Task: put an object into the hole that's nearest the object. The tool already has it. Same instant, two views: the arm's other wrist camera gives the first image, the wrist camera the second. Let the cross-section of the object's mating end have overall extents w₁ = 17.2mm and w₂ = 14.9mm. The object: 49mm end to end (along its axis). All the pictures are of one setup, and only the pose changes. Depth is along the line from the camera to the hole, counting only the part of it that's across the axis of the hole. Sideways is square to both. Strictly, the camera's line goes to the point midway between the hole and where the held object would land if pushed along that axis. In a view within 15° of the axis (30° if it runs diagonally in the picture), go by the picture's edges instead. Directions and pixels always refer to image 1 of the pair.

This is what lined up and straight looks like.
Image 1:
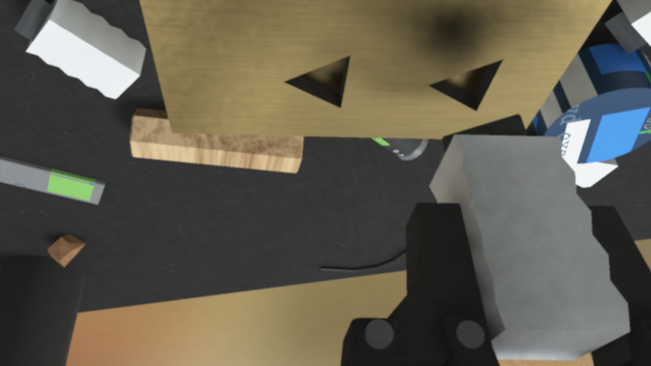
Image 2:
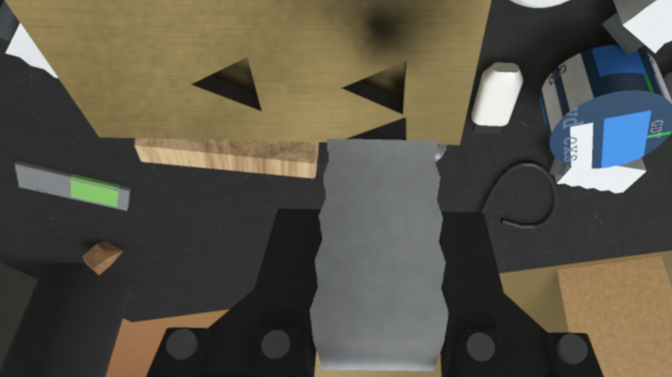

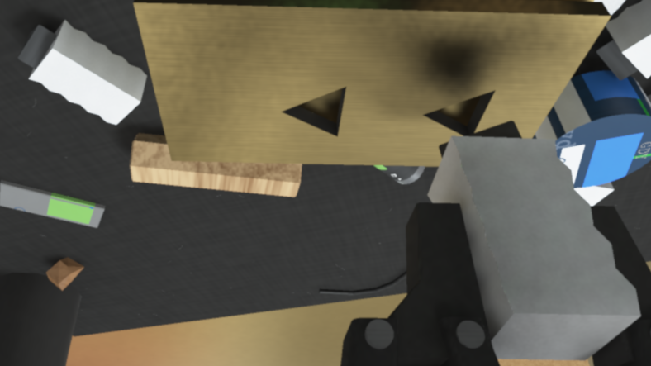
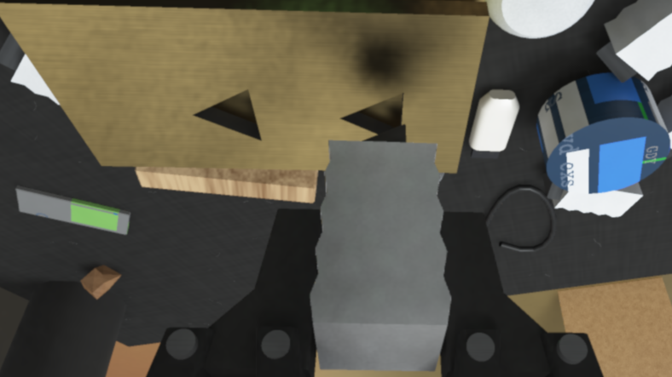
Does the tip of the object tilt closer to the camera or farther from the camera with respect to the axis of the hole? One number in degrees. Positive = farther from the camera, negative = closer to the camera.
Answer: 5
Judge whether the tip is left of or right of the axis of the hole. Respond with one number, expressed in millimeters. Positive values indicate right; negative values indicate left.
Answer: 2
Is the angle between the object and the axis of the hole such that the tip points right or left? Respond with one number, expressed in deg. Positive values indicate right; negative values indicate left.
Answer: -3
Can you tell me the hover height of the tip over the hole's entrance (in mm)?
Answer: 13 mm

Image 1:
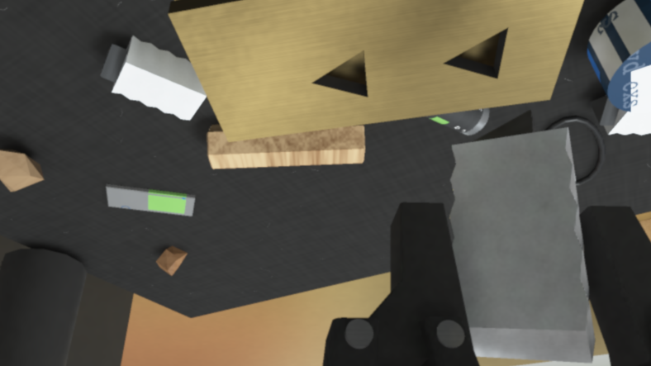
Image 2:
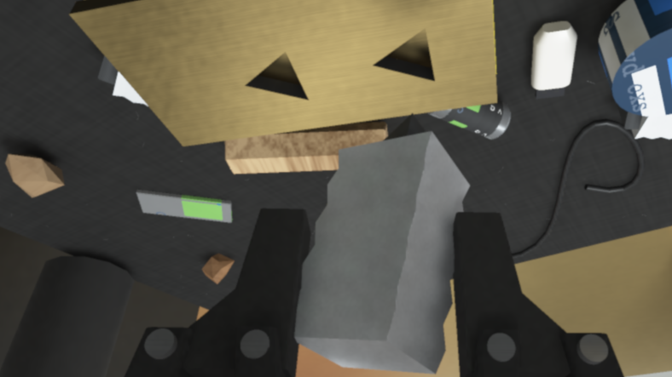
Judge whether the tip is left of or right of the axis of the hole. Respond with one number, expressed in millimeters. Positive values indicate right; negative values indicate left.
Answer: 1
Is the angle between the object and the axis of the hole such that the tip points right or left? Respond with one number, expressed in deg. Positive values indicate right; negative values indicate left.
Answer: 11
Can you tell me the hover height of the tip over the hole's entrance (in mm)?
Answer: 30 mm

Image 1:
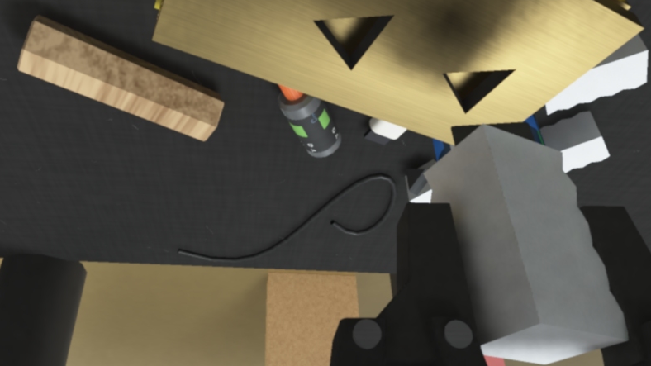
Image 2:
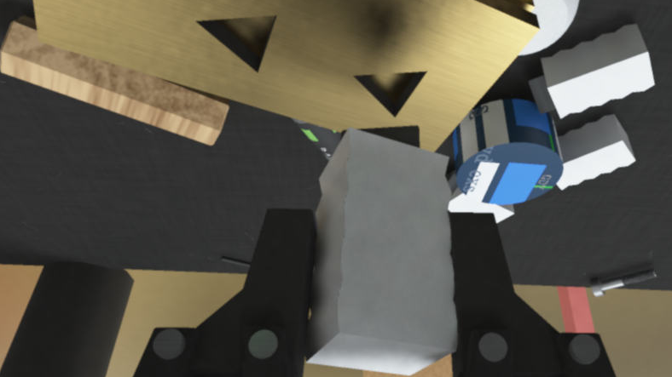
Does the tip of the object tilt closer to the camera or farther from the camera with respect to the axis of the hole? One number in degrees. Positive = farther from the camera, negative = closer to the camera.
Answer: 0
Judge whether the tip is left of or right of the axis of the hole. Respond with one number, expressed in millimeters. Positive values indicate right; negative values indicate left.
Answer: -1
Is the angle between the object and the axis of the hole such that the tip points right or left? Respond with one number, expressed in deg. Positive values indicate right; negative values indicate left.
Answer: 0
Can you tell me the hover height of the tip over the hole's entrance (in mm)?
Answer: 18 mm
